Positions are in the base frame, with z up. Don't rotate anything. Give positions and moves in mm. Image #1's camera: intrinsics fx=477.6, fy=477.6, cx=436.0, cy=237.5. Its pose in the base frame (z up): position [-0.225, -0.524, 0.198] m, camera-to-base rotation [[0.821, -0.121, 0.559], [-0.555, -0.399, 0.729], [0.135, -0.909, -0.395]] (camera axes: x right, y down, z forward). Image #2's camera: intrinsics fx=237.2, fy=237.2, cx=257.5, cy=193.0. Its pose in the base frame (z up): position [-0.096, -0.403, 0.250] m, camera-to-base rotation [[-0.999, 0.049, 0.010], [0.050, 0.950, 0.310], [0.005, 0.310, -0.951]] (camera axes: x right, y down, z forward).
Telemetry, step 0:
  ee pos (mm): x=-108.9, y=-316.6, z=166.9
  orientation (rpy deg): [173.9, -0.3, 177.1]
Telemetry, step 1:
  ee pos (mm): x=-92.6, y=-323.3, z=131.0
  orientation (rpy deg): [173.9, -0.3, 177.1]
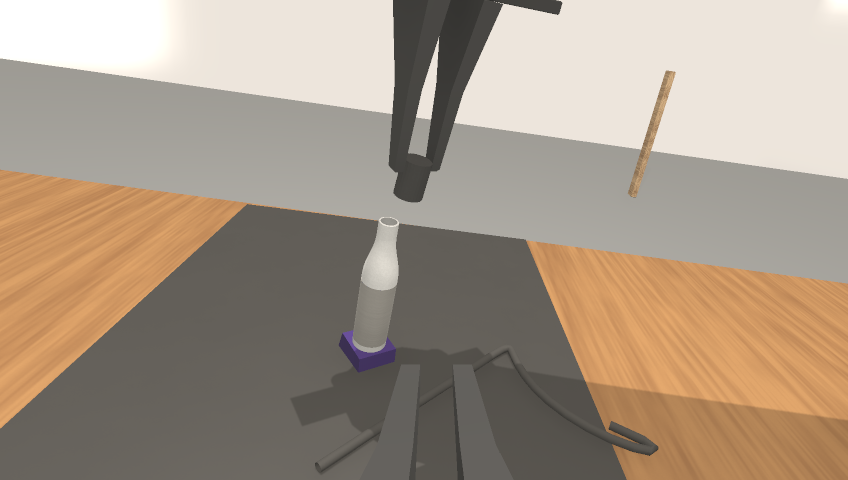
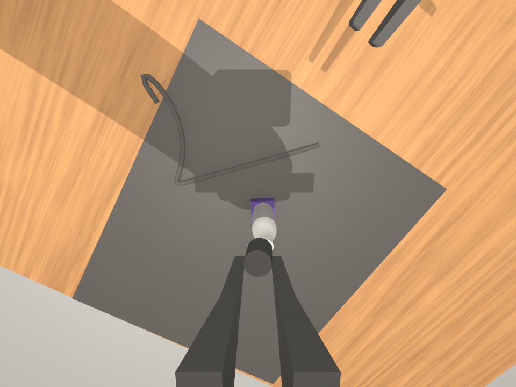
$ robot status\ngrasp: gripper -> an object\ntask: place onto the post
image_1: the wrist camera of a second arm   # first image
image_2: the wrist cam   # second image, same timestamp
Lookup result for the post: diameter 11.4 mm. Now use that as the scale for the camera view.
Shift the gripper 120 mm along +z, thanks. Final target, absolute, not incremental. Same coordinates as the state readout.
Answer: x=-92.6, y=-323.3, z=251.0
